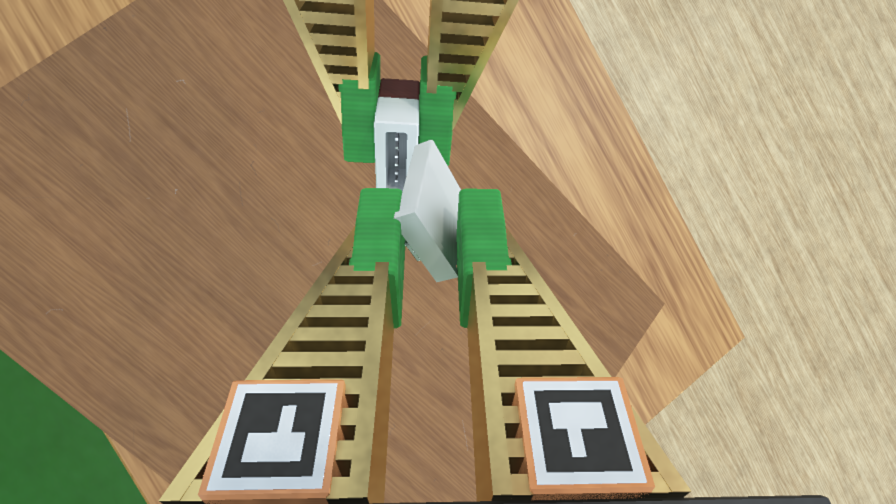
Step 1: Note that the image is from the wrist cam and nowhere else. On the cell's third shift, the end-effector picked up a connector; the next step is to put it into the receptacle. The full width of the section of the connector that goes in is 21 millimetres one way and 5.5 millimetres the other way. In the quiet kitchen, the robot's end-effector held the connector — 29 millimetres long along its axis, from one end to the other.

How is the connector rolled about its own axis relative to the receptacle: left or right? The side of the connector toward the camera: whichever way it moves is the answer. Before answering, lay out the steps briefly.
Across its leading end, its midline runs from (432, 175) to (449, 169)
Matched to the receptacle, that would run from (430, 171) to (450, 173)
So it's rolled about 31° left
Answer: Left
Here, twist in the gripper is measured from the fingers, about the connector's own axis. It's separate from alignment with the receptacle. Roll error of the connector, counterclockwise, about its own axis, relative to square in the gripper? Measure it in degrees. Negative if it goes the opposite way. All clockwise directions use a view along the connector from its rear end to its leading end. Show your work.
Across its leading end, its midline runs from (432, 175) to (449, 169)
Square in the fingers, that would run from (430, 171) to (450, 173)
So it's rolled about 27° counterclockwise
Answer: 27
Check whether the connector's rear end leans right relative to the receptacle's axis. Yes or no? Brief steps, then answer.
Leading end at (440, 172)
20 mm back along its center line: (431, 222)
If it were straight, that would be at (442, 223)
The difference has a component of 10.4 px left
At about 4.08 px/mm, that's 10.4 / 4.08 = 2.5 mm
Its rear end leans asin(2.5 / 20) = 7° that way, so its leading end points right
Answer: No
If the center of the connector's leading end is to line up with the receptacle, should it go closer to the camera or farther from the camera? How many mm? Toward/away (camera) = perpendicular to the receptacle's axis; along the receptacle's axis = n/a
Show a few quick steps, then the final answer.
Leading end at (440, 172), receptacle at (396, 164)
Gap along the axis ≈ 8.0 mm
Pushed straight in, it lands at (440, 154)
Its miss has a component of 11.2 px closer to the camera
Scale that way ≈ 2.85 px/mm
Offset = 11.2 / 2.85 = 3.9 mm
Answer: 3.9 mm farther
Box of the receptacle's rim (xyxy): [385, 131, 407, 193]
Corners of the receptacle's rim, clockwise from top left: (385, 131), (407, 132), (405, 193), (386, 192)
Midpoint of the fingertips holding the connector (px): (430, 218)
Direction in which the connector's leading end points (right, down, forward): [0.10, -0.72, 0.69]
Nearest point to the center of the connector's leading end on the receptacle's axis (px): (394, 181)
